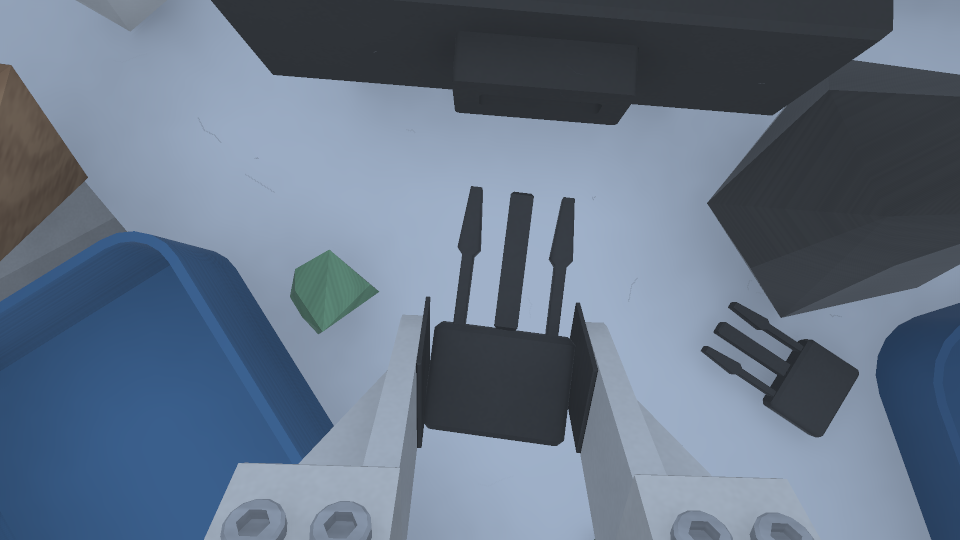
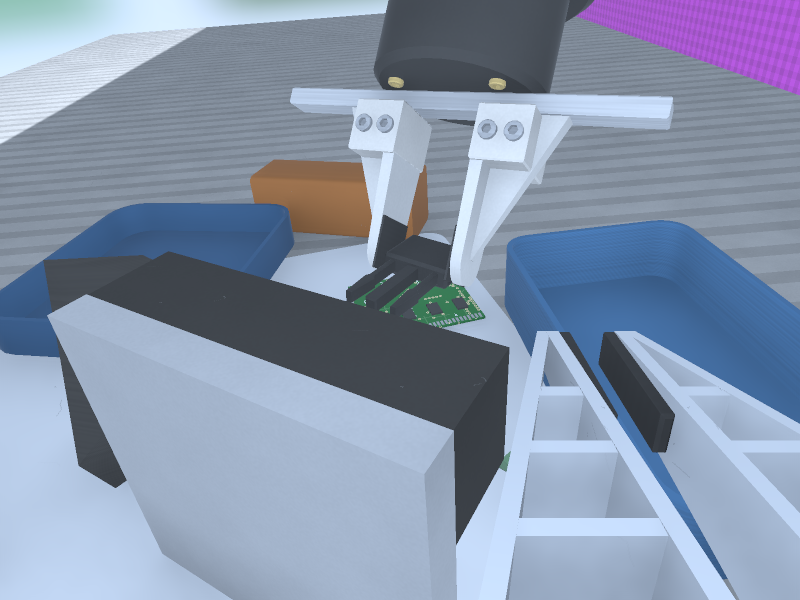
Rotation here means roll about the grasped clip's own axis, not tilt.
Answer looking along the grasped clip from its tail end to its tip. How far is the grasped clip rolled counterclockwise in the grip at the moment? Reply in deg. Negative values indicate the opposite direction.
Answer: 5

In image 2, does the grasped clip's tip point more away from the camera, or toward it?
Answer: Toward

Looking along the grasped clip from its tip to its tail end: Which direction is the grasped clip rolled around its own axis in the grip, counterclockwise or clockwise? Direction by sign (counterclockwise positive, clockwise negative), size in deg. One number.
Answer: -5

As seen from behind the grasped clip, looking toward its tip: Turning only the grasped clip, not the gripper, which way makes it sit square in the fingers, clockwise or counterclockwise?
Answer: Clockwise
